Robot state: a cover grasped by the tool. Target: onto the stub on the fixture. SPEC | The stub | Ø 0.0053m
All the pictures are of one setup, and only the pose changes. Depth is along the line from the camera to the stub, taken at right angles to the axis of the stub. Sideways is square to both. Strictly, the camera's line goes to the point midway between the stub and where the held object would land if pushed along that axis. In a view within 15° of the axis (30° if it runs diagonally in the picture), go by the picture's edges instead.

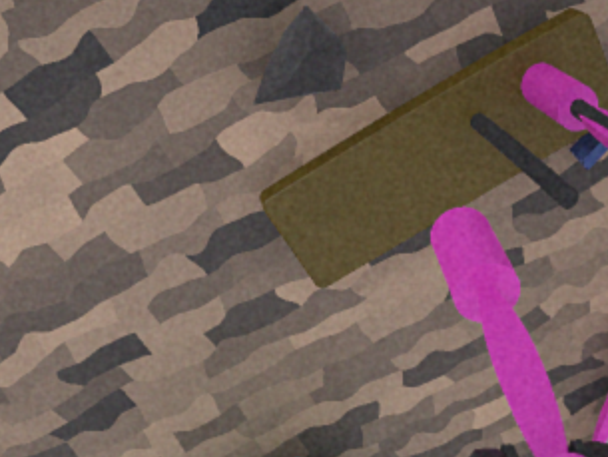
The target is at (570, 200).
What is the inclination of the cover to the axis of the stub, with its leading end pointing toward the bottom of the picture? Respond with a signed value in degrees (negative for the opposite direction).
-7
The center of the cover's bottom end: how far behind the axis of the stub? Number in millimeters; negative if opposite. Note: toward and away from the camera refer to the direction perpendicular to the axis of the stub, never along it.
-21.2
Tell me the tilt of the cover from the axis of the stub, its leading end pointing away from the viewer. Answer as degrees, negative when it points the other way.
4

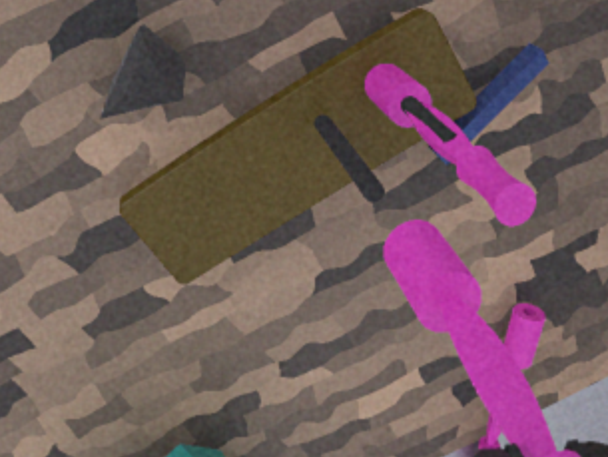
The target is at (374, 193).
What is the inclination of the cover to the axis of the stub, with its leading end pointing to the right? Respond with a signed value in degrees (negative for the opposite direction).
0
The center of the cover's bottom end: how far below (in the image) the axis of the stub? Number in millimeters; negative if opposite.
0.0
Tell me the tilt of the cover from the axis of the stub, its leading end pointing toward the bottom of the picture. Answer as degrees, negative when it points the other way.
0
